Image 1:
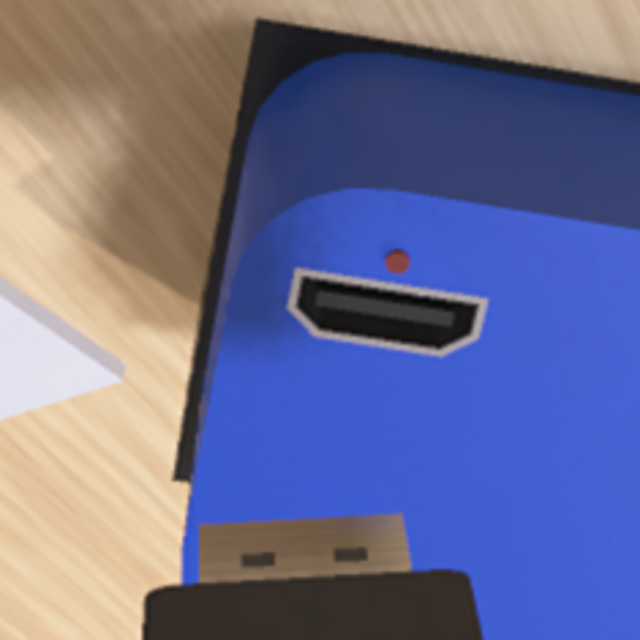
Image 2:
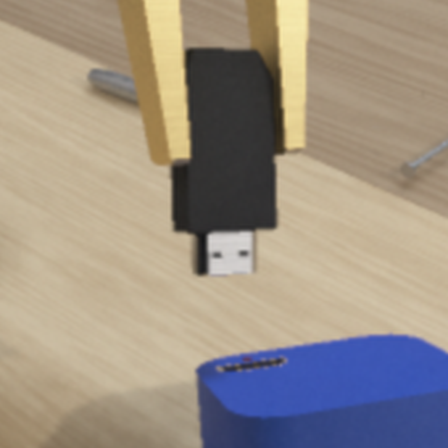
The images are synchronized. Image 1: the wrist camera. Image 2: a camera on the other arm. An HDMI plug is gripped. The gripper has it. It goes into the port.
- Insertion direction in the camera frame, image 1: [0.01, -0.37, 0.93]
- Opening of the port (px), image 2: (253, 365)

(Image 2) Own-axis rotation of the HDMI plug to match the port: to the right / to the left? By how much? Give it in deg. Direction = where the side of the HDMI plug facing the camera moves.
11 degrees left
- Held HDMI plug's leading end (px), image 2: (226, 274)

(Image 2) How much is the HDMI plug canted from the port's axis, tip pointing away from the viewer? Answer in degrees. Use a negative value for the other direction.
-7

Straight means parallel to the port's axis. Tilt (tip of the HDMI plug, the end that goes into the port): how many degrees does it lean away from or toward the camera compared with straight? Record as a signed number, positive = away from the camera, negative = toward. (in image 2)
-7°
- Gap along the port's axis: 21.8 mm
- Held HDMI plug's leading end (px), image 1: (301, 544)
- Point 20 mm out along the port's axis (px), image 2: (246, 276)
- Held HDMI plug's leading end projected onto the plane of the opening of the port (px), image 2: (234, 373)
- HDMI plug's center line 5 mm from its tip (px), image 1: (305, 593)

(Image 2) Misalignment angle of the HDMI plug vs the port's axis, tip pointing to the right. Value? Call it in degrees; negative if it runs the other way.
-2

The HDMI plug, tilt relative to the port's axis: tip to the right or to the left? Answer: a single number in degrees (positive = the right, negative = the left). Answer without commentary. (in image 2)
-2
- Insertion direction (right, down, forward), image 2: [0.06, 0.99, 0.14]
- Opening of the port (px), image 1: (385, 314)
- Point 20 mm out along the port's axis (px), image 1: (388, 490)

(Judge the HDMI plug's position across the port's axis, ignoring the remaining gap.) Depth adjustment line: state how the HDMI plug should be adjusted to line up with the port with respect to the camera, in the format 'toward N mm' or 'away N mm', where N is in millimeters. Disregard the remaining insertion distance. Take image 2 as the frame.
away 5.3 mm
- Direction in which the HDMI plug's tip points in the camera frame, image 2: [0.03, 1.00, 0.02]
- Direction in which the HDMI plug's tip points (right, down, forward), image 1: [-0.08, -0.28, 0.96]
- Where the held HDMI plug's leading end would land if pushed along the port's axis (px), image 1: (310, 346)
